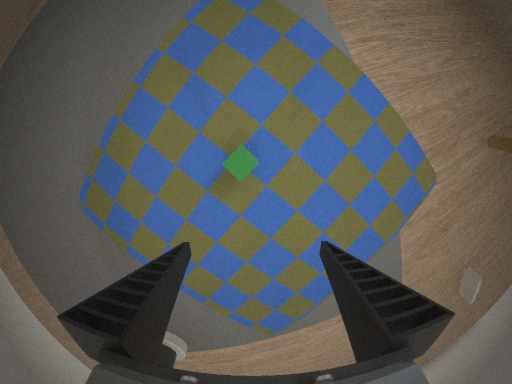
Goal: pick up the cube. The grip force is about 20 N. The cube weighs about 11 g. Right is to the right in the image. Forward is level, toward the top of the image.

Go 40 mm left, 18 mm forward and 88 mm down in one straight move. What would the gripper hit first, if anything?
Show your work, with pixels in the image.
Path of the gripper's tip: [255, 250] to [212, 181]
Height above the table: 106 mm to 18 mm
Nothing is in the way.
Answer: Nothing
